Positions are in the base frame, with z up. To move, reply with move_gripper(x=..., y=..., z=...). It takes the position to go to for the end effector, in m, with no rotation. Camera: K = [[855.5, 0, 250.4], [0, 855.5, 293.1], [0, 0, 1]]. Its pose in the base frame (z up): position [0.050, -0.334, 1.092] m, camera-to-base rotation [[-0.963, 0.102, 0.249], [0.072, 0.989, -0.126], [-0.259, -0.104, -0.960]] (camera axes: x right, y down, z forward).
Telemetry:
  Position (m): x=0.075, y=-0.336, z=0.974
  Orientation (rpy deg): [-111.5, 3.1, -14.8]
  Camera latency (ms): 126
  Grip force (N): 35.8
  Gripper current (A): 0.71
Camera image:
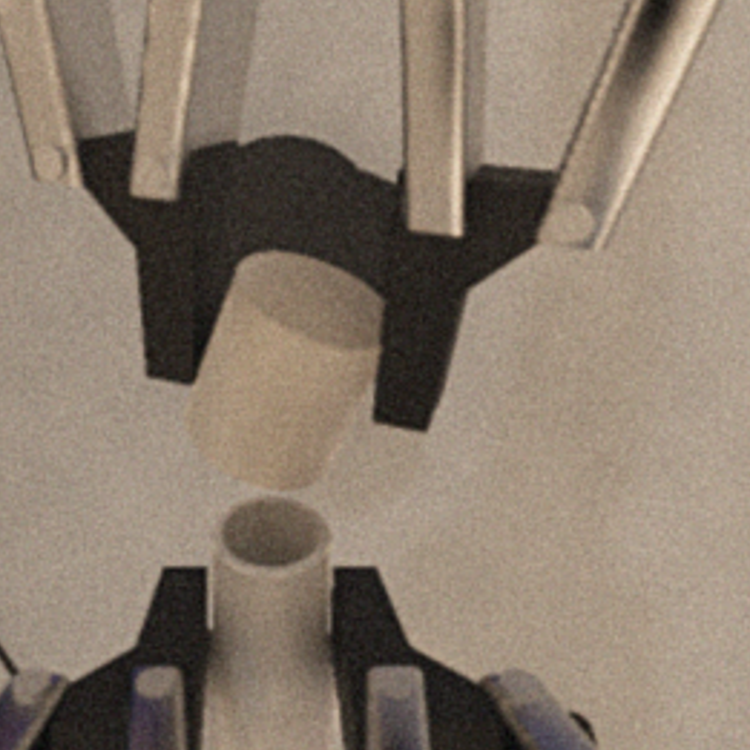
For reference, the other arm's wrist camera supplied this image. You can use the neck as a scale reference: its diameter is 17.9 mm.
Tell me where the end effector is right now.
x=0.075, y=-0.336, z=0.974
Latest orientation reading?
[-111.5, 3.1, -14.8]
